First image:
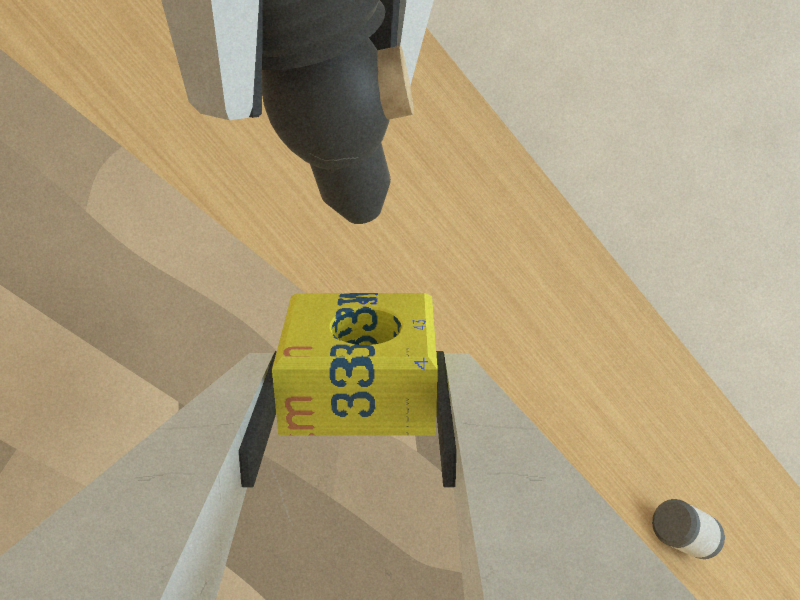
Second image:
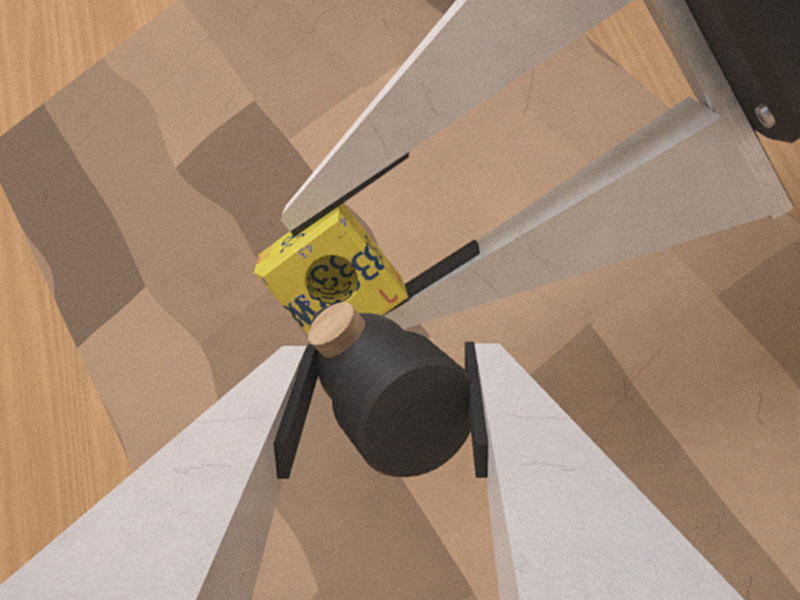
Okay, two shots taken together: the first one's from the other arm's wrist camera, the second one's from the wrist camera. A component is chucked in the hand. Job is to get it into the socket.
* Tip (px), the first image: (363, 211)
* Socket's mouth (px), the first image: (366, 325)
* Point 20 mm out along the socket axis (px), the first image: (364, 225)
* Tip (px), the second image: (326, 320)
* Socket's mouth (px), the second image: (331, 280)
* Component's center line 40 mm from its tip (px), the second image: (405, 404)
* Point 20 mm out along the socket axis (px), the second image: (332, 312)
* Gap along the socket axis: 21.7 mm
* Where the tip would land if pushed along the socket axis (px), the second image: (326, 285)
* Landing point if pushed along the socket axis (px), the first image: (366, 319)
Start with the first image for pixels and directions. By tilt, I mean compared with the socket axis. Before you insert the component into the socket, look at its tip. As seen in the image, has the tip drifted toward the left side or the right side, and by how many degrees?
The right side, 12 degrees
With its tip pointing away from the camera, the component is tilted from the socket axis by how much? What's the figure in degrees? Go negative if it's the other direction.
15
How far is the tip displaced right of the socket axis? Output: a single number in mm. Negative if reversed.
0.0
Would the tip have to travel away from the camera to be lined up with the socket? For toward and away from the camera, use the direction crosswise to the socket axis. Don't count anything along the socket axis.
No
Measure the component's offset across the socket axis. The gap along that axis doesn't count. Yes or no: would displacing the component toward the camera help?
Yes
